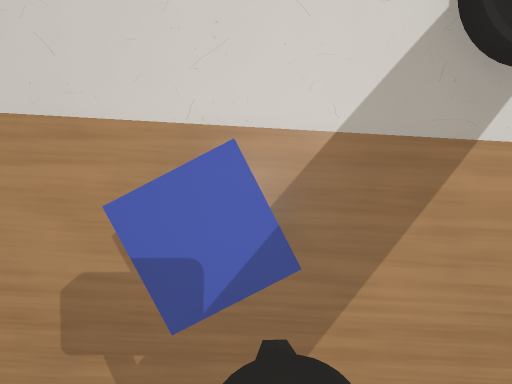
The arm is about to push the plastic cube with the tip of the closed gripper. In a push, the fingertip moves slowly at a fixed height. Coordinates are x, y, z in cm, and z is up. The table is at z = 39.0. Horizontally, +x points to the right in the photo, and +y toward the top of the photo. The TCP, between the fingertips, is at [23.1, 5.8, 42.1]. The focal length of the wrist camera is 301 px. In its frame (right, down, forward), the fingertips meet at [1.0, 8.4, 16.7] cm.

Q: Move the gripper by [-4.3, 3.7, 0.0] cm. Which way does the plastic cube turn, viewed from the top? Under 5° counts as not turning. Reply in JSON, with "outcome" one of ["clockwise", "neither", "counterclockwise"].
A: {"outcome": "clockwise"}

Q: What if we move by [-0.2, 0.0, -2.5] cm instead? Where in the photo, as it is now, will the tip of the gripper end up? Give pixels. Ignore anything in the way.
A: [269, 321]
